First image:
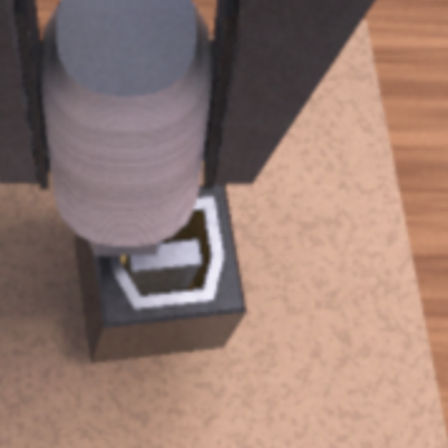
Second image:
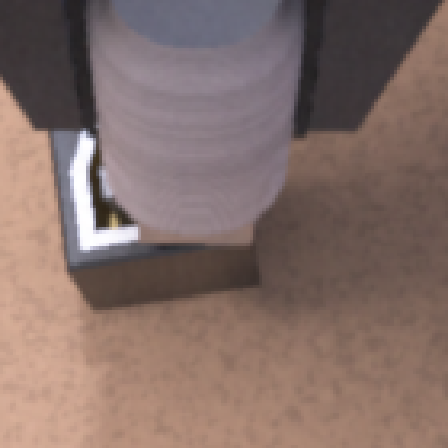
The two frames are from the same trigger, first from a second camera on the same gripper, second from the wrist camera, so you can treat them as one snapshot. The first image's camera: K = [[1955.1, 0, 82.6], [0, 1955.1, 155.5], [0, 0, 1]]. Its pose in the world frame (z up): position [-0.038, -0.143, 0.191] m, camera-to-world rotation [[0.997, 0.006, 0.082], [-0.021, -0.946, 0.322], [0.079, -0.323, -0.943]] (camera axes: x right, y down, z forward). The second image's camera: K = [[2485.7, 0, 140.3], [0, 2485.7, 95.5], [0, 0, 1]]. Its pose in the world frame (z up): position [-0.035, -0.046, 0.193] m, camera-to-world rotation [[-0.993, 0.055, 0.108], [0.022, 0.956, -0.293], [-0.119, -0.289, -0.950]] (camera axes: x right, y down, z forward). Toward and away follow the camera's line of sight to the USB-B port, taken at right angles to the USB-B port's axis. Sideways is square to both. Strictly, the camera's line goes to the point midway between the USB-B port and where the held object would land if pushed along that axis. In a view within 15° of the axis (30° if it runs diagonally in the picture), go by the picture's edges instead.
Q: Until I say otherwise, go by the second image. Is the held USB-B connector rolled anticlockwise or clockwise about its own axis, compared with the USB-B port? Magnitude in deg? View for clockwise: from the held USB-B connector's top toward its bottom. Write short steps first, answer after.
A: Across its bottom, its midline runs from x=139, y=194 to x=251, y=195
Matched to the USB-B port, that would run from x=139, y=202 to x=250, y=187
So it's rolled about 8° clockwise
Answer: 8 degrees clockwise
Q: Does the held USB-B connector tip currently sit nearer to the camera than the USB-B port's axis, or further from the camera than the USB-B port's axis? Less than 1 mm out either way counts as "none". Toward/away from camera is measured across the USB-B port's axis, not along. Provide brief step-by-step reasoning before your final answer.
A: The second image: bottom at x=195, y=195, USB-B port at x=144, y=172
The first image: bottom at x=125, y=217, USB-B port at x=166, y=253
Let g be the gap along the axis, d the offset away from the second image's camera, and s the offset to the right in the second image
s ≈ 2.8 mm
In the second image it looks -2.9 mm out along the axis: 0.28 g + 0.96 d - 0.03 s = -2.9
In the first image it looks 1.5 mm out along the axis: 0.3 g - 0.67 d - 0.68 s = 1.5
Solving: g = 2.9 mm, d = -3.8 mm
Answer: Nearer
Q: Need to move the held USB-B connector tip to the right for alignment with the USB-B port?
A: No
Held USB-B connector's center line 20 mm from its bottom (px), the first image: x=126, y=148
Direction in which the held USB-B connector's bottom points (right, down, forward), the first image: [0.02, 0.31, 0.95]
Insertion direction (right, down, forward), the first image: [-0.08, 0.32, 0.94]
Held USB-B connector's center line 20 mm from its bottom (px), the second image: x=195, y=110
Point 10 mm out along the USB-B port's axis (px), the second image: x=127, y=135
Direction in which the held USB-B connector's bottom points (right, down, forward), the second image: [0.02, 0.31, 0.95]
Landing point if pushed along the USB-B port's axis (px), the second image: x=198, y=204
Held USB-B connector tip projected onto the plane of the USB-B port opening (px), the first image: x=122, y=225
